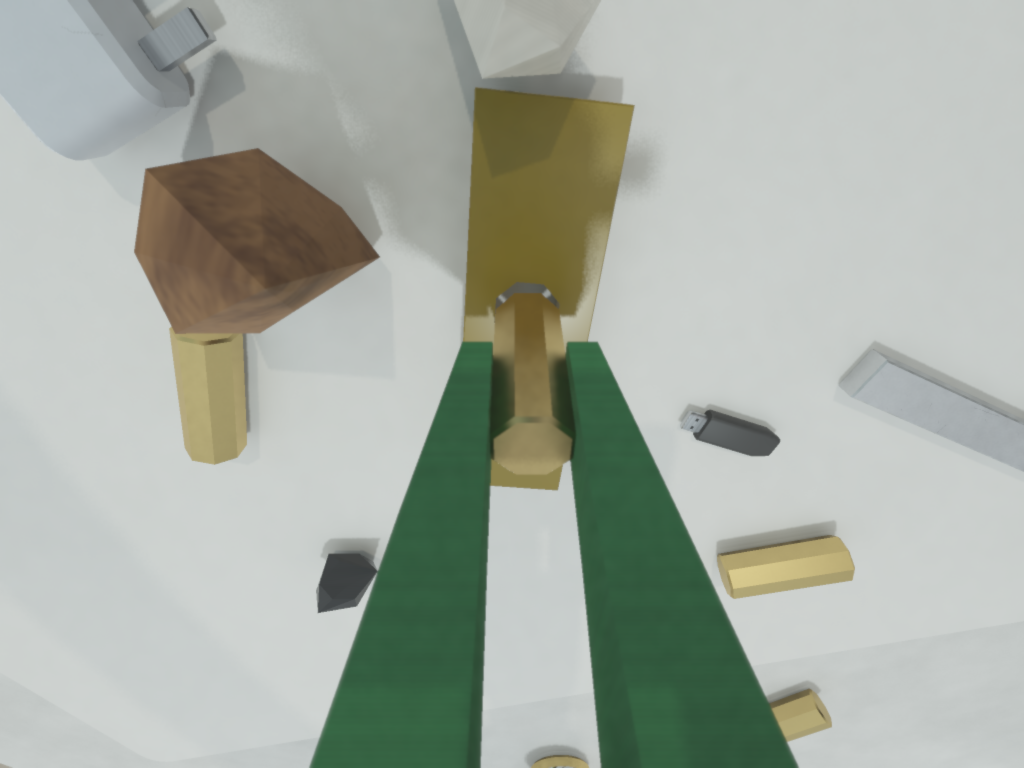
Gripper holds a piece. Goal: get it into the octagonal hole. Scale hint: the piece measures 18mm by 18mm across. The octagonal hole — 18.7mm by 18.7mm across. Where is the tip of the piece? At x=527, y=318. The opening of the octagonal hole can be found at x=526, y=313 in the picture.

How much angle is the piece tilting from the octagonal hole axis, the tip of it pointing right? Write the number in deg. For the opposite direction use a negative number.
1

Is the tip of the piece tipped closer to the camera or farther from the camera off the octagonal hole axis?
Closer

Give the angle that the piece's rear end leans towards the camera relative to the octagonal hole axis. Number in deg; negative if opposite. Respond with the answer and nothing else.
-8
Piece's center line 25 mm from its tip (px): x=529, y=373
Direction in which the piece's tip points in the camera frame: [0.00, -0.65, 0.76]
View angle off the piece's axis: 33 deg
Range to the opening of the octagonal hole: 14.6 cm
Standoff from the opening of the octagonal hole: 4 mm
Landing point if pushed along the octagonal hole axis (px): x=526, y=313
